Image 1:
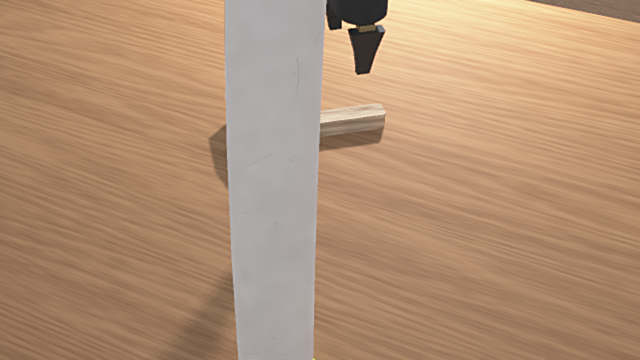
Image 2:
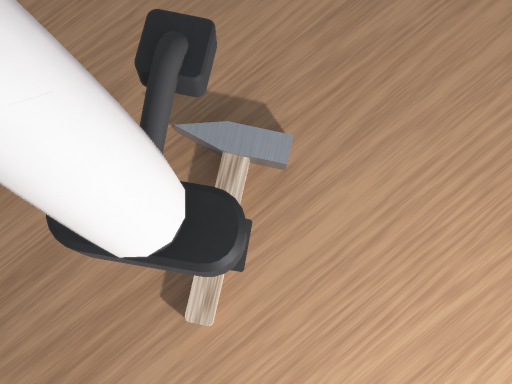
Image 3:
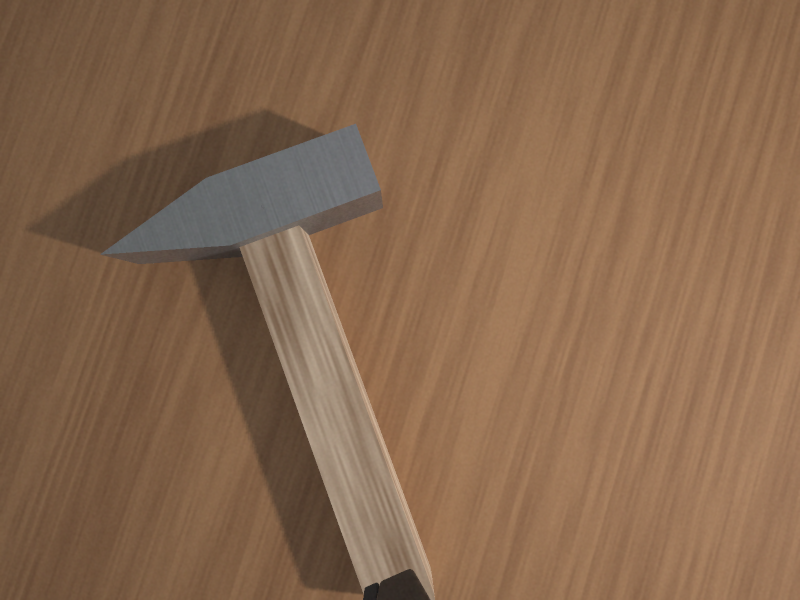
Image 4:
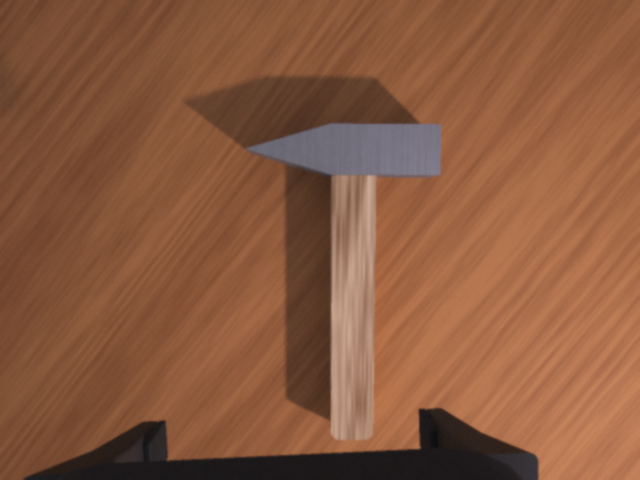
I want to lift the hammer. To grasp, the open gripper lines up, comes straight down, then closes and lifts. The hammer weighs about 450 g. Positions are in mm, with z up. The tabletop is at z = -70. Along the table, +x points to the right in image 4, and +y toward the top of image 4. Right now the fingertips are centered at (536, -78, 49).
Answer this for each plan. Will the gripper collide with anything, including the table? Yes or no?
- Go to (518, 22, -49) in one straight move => Yes
